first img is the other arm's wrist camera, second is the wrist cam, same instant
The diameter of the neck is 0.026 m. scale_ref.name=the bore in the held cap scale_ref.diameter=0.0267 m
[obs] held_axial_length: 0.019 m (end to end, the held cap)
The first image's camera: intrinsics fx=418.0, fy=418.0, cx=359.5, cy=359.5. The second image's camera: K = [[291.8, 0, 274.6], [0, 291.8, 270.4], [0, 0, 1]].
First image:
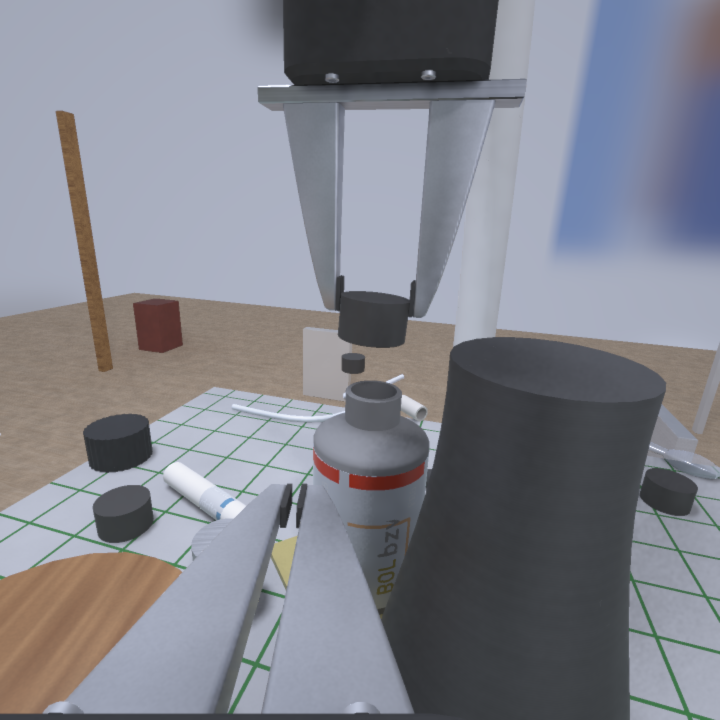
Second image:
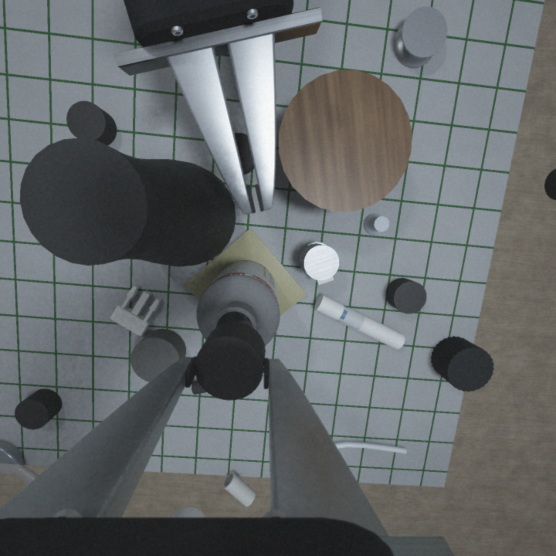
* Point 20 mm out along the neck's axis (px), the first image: (376, 348)
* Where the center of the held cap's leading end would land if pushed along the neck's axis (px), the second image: (239, 333)
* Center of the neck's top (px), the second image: (234, 329)
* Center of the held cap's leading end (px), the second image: (235, 350)
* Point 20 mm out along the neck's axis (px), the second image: (230, 342)
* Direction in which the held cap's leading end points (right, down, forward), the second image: [0.02, -0.17, 0.98]
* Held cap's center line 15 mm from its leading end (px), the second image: (230, 365)
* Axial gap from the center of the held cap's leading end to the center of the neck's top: 0.0239 m
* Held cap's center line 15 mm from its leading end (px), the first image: (374, 305)
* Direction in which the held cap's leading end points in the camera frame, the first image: [-0.10, 0.95, 0.30]
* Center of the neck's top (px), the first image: (373, 390)
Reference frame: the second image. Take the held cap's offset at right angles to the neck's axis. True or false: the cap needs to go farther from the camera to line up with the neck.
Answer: False
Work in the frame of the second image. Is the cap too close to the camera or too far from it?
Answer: Too far
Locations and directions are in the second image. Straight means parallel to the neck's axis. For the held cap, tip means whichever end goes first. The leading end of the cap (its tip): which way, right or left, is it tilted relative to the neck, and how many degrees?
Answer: Right, 3°
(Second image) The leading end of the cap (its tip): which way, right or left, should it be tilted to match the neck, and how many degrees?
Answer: Left, 3°
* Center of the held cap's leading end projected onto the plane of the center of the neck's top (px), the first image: (368, 387)
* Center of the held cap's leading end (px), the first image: (371, 338)
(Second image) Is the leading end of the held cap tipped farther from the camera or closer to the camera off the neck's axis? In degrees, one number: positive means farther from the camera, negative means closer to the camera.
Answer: -2
